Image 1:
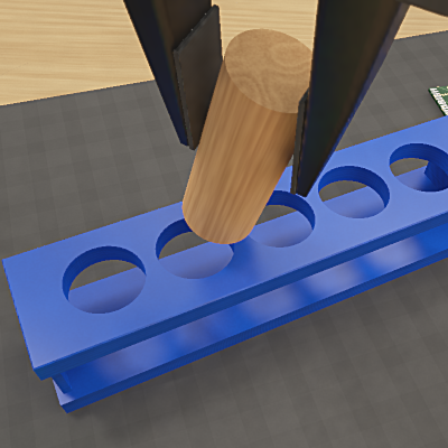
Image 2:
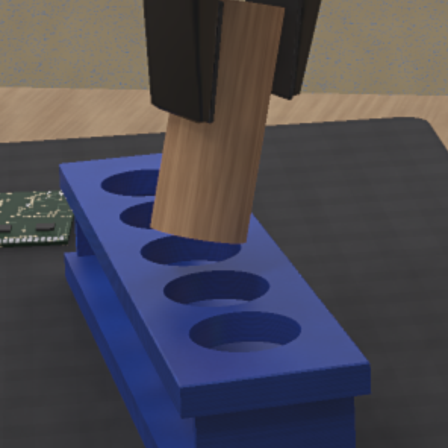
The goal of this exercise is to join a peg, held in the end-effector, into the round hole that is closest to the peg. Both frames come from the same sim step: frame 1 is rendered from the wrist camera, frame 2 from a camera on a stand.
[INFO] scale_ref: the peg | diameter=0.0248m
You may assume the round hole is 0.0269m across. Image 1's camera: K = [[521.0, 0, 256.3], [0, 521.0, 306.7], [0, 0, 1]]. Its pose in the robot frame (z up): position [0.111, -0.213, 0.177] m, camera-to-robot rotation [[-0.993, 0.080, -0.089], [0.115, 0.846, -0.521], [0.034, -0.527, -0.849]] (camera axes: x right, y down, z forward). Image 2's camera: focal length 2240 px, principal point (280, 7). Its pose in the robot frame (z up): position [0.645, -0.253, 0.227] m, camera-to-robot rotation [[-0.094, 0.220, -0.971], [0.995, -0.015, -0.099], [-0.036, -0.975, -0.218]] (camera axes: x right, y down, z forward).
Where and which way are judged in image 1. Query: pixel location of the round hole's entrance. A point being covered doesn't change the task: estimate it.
(195, 246)

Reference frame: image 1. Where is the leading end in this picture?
(219, 211)

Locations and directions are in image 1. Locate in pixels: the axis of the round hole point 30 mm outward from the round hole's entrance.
(188, 182)

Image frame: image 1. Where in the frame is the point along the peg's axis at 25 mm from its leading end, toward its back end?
(238, 164)

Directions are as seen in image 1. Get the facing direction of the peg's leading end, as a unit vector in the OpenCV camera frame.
[-0.28, 0.37, 0.88]

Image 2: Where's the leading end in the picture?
(198, 234)

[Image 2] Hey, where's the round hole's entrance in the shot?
(216, 288)

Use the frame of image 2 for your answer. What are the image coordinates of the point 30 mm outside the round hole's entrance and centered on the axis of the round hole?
(211, 173)

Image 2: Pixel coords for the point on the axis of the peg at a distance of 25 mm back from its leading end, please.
(214, 137)

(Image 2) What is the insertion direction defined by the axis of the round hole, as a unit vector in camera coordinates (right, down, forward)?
[0.04, 0.98, 0.22]

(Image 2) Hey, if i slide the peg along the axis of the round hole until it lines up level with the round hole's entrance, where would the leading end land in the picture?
(200, 276)

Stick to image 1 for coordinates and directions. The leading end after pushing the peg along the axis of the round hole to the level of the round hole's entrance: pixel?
(220, 233)

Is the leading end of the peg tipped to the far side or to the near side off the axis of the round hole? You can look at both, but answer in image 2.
near side

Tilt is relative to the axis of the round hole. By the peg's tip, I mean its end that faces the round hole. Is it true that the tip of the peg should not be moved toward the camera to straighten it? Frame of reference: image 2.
Yes

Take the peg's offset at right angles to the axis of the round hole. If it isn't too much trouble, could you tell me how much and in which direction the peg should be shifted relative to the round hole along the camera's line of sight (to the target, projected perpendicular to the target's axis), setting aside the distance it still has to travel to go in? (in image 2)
9.7 mm toward the camera

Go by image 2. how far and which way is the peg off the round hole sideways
4.0 mm left

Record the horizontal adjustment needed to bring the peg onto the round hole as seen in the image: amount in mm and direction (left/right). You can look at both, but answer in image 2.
4.0 mm right

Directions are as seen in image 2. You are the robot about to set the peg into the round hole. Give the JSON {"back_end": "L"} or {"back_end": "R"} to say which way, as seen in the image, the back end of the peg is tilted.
{"back_end": "R"}

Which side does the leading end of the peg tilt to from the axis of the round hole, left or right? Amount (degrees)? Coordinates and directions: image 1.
left, 14°

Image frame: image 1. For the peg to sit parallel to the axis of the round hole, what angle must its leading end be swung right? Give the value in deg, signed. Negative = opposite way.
14
